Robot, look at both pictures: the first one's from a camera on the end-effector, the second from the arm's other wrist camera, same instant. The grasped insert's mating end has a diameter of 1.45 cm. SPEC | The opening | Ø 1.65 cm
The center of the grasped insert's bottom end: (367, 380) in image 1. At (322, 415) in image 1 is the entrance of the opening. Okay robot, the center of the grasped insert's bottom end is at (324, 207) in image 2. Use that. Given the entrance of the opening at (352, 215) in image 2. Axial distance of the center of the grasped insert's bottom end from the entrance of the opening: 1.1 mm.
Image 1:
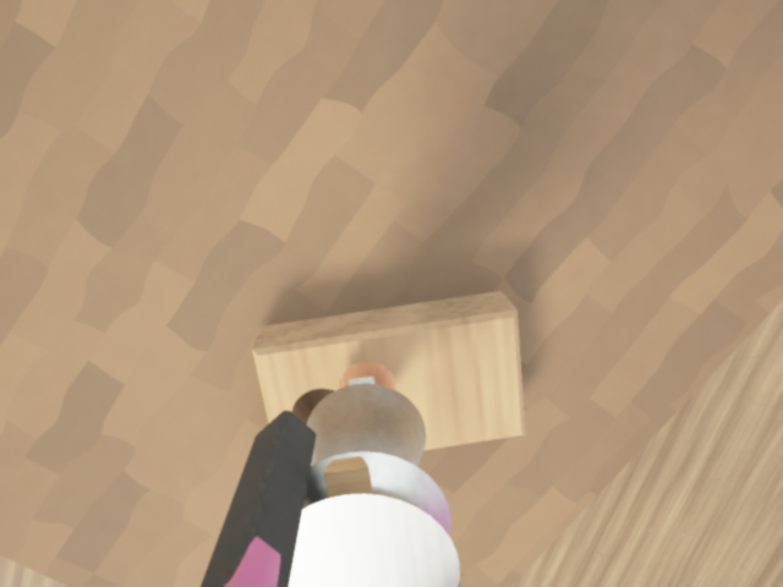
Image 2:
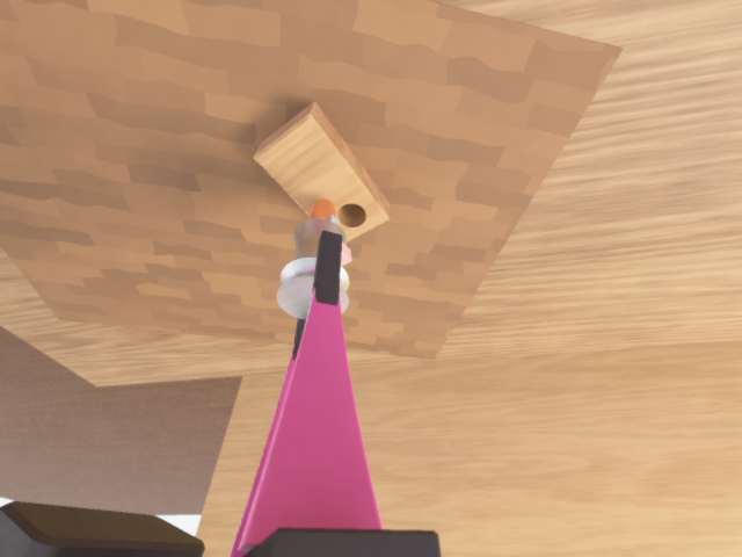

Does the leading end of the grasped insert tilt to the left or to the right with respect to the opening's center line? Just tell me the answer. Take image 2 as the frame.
Left
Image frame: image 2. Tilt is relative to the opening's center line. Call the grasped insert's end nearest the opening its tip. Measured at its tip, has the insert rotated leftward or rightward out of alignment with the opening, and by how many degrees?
Leftward, 2°
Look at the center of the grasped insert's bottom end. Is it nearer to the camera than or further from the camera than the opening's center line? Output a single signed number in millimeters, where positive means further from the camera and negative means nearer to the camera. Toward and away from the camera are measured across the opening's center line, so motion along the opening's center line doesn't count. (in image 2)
-3.6
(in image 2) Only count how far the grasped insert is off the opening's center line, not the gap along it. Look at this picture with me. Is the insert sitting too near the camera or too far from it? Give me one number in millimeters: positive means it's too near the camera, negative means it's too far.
+3.6 mm
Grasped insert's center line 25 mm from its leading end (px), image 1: (366, 431)
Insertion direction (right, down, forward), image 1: [-0.07, -0.30, 0.95]
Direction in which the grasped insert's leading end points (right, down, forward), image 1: [-0.03, -0.31, 0.95]
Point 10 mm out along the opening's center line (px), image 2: (351, 226)
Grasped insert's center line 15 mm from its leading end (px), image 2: (322, 224)
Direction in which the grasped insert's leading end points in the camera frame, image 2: [-0.02, -0.74, 0.67]
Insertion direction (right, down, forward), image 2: [0.01, -0.71, 0.70]
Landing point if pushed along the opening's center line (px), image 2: (324, 206)
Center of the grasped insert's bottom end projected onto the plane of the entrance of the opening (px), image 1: (367, 378)
